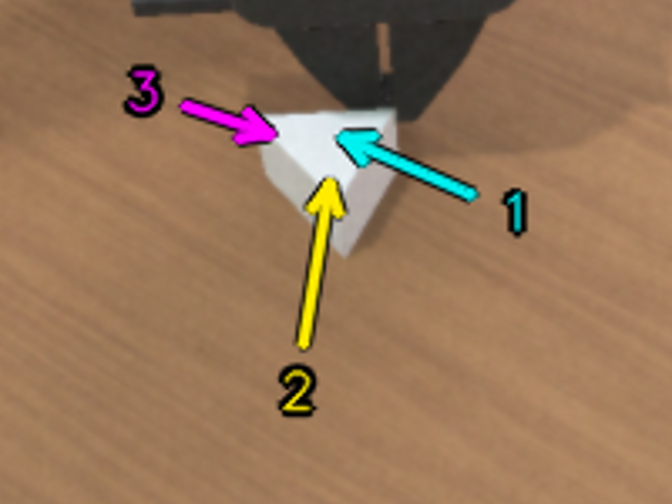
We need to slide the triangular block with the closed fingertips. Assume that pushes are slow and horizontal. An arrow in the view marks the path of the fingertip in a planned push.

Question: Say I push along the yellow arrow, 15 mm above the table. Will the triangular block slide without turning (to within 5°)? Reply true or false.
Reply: false
